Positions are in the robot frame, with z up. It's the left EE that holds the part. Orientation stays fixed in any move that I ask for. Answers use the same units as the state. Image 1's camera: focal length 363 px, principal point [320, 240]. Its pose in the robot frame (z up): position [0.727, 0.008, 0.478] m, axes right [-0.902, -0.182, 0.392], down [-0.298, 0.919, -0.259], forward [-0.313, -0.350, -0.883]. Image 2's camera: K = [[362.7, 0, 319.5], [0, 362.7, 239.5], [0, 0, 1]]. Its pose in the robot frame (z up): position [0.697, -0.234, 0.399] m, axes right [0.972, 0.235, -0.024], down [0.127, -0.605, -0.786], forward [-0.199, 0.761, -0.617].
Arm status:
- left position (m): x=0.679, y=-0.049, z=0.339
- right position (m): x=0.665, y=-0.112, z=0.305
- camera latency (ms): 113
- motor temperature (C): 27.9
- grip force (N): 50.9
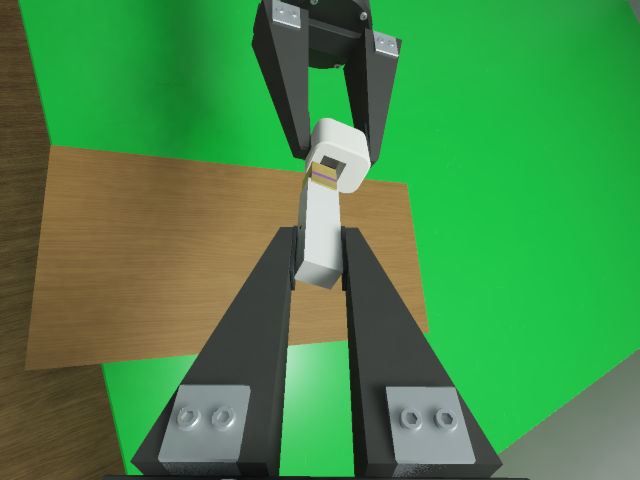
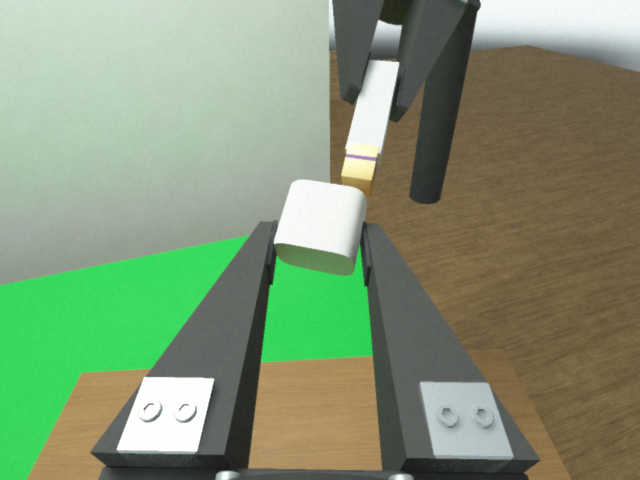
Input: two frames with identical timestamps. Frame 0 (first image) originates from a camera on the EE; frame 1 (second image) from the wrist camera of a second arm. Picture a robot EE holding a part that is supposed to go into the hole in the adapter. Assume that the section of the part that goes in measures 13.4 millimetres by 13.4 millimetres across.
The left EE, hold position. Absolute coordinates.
x=0.679, y=-0.049, z=0.339
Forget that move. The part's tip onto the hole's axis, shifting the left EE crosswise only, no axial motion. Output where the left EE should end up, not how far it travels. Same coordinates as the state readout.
x=0.673, y=-0.049, z=0.340
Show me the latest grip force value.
50.9 N
